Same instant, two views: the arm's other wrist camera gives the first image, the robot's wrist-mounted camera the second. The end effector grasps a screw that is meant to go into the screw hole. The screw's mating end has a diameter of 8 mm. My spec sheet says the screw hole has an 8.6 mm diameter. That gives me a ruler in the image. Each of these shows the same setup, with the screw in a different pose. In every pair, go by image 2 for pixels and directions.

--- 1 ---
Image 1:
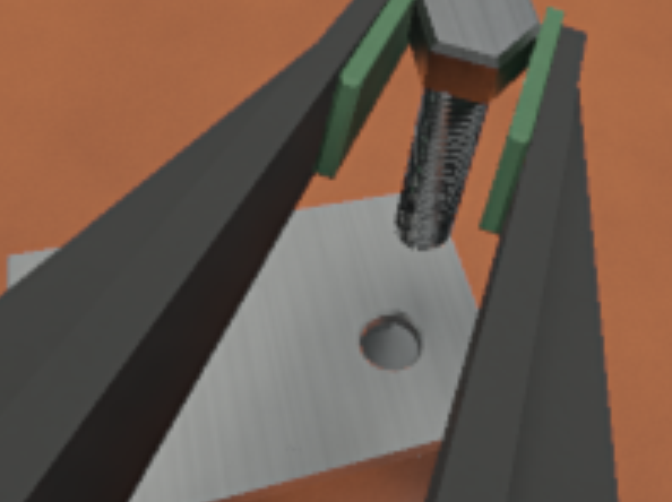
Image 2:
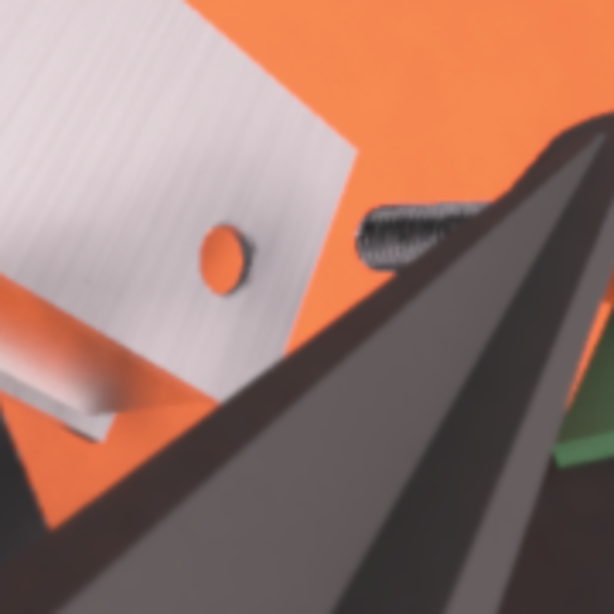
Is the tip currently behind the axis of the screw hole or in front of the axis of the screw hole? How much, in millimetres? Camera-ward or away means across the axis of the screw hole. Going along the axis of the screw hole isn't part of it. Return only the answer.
in front, 1.1 mm
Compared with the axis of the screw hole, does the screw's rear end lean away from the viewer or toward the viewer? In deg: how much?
toward, 13°
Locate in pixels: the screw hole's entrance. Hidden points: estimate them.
(229, 258)
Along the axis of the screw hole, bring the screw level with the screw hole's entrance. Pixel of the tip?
(222, 265)

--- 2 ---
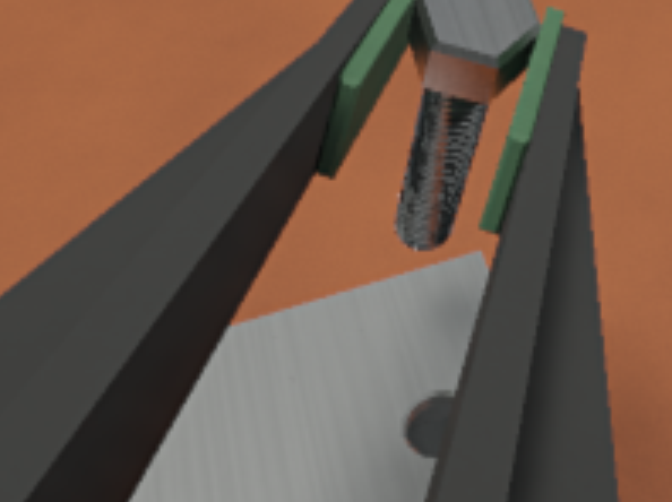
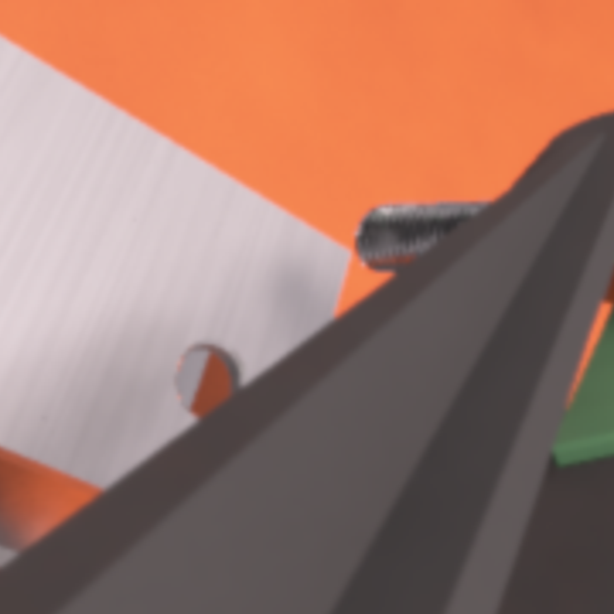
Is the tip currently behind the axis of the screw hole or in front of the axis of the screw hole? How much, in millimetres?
behind, 9.5 mm
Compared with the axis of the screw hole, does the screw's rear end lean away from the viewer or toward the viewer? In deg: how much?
toward, 11°
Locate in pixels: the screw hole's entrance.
(212, 380)
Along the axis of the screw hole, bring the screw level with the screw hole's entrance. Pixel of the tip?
(253, 298)

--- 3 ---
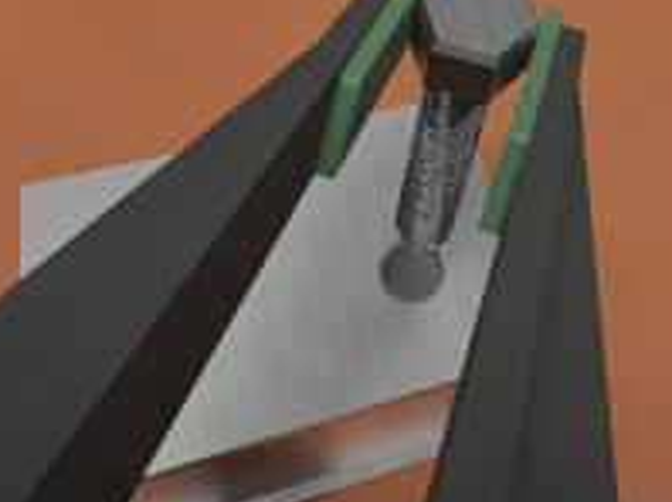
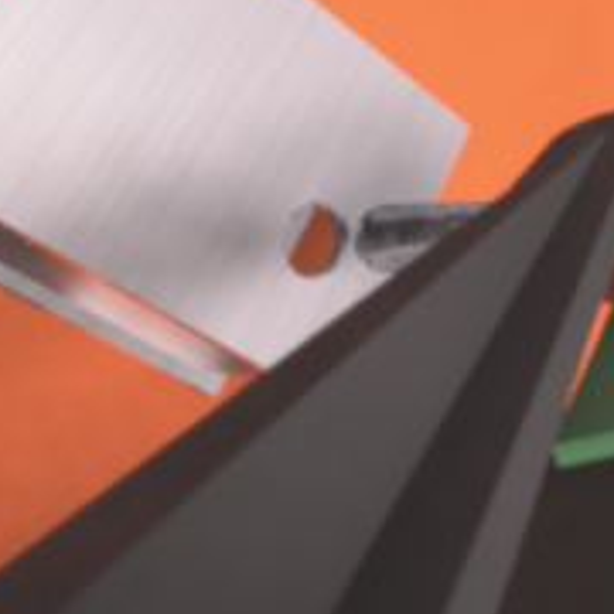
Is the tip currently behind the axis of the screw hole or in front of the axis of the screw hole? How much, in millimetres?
behind, 0.1 mm
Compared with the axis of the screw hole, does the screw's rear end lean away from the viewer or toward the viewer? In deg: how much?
0°
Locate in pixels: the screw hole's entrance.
(316, 240)
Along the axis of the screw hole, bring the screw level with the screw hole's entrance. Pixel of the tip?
(317, 239)

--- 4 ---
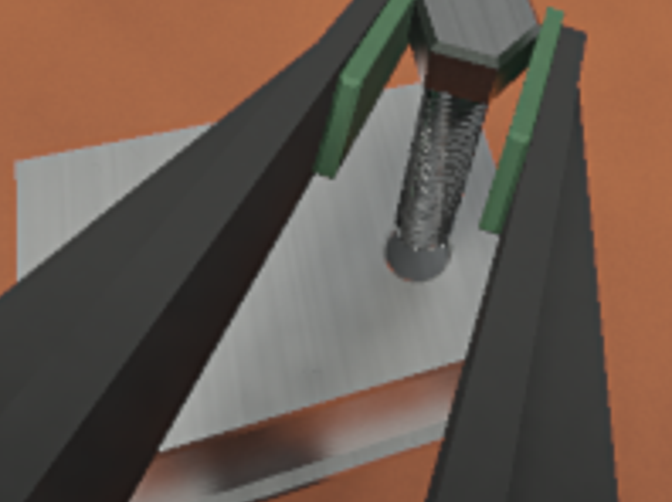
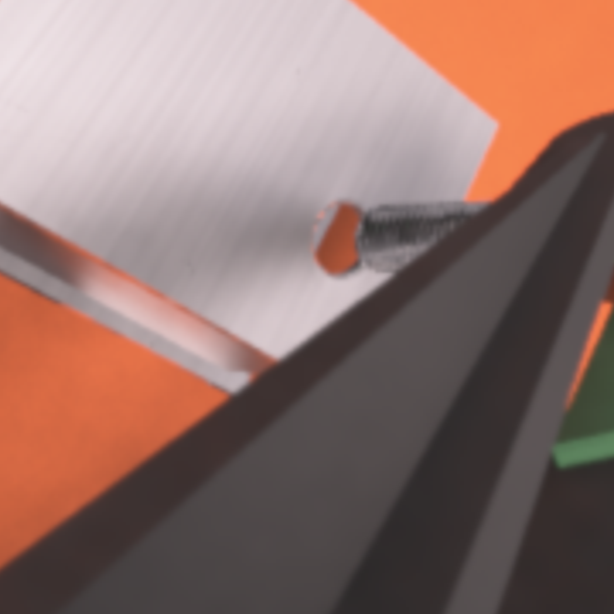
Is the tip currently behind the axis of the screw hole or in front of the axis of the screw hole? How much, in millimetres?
0.0 mm
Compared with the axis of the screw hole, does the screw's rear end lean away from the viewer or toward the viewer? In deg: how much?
0°
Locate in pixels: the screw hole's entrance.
(346, 238)
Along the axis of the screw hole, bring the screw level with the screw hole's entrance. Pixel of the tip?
(346, 238)

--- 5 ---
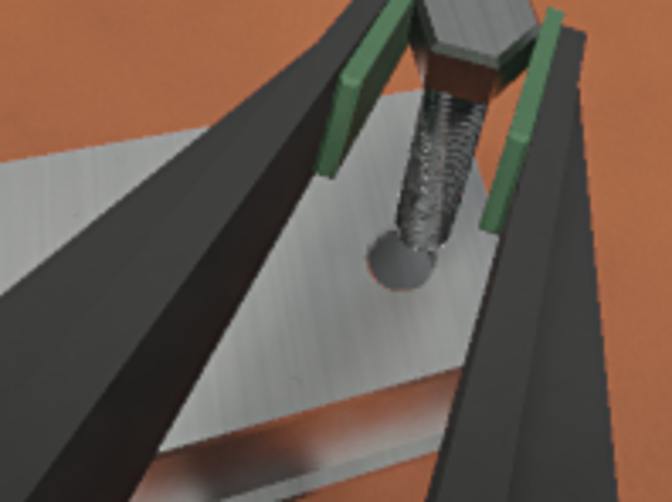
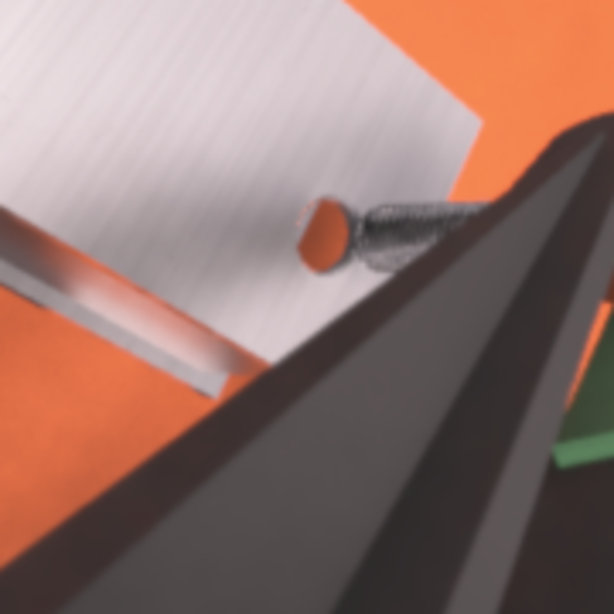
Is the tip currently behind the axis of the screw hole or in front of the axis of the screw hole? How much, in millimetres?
behind, 2.4 mm
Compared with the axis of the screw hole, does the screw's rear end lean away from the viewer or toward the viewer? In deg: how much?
toward, 2°
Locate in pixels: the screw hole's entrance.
(330, 235)
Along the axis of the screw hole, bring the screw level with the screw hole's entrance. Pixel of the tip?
(346, 239)
